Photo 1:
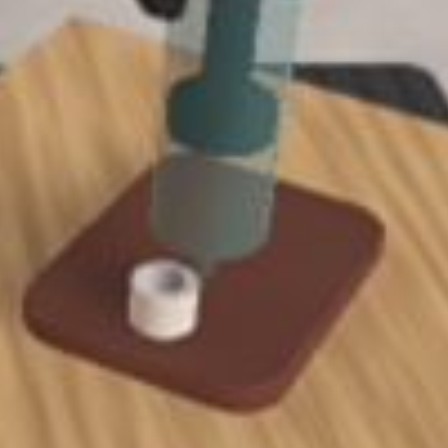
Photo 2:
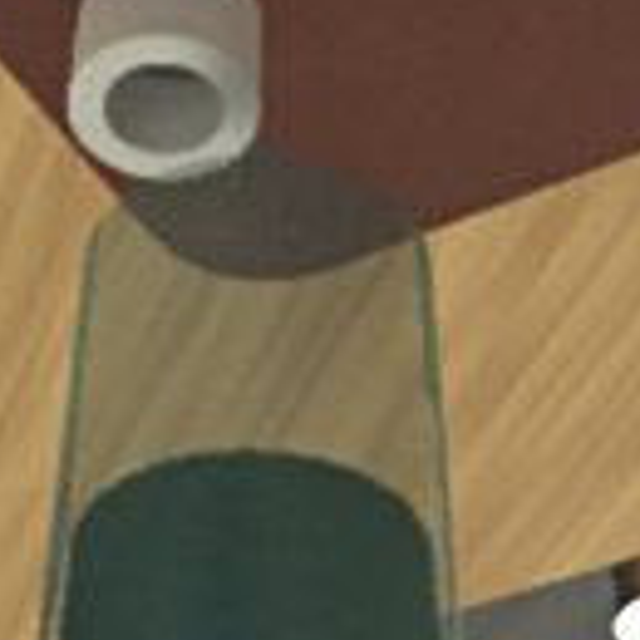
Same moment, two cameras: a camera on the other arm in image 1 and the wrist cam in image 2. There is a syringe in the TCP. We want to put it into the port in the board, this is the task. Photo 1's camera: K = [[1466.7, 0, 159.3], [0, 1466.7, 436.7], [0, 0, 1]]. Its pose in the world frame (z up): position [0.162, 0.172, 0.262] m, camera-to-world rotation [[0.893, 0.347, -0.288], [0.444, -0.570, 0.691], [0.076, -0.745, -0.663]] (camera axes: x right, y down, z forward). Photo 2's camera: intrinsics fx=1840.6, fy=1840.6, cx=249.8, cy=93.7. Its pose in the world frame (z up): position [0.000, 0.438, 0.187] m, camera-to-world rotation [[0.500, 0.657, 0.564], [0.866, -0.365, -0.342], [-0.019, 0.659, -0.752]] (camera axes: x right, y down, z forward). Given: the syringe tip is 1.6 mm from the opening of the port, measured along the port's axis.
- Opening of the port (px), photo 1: [165, 280]
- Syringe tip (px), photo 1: [203, 273]
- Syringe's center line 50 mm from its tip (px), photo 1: [230, 38]
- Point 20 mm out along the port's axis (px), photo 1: [173, 194]
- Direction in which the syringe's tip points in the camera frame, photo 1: [-0.08, 0.75, 0.66]
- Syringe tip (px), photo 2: [260, 162]
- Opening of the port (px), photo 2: [163, 109]
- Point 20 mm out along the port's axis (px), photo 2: [145, 331]
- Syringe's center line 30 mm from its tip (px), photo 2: [252, 528]
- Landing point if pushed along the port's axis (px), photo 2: [260, 146]
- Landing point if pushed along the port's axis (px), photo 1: [202, 280]
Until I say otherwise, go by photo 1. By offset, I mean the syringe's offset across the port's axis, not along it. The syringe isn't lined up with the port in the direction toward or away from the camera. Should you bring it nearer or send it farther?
Nearer
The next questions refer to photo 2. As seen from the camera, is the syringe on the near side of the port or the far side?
far
